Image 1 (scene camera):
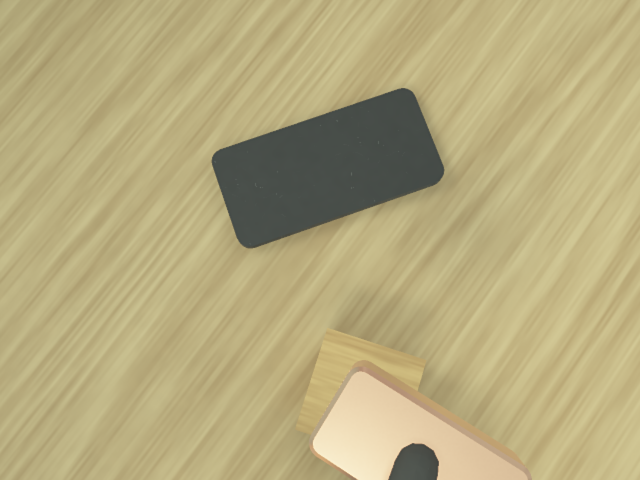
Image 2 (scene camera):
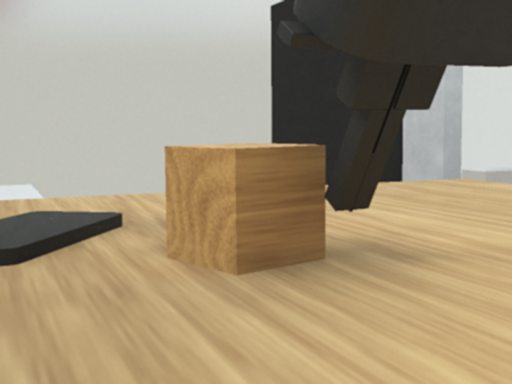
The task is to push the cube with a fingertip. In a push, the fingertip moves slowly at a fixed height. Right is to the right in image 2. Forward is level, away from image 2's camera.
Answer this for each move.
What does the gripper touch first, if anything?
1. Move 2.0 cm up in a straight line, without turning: Nothing
